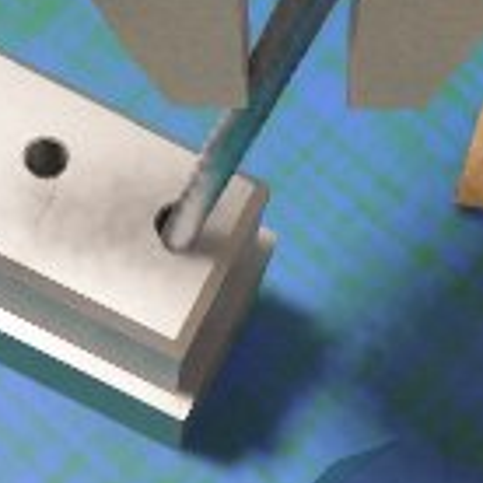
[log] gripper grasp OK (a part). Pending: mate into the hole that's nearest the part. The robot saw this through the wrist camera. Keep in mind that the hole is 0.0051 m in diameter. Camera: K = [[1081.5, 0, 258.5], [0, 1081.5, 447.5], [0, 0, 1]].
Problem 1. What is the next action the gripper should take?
Swing the part's back end 9 deg to the left, pivoting on its tip. Shift the part 2 mm away from the viewer. Then guide it straight in.
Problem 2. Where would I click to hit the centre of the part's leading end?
(176,238)
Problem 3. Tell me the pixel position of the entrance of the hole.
(177,223)
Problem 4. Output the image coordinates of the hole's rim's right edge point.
(196,225)
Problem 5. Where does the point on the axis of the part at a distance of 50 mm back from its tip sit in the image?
(290,30)
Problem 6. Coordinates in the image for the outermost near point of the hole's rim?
(175,242)
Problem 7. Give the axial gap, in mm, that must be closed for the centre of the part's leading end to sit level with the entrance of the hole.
0 mm
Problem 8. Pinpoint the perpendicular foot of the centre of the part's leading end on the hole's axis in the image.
(177,222)
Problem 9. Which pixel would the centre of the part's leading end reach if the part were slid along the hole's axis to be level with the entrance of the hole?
(176,239)
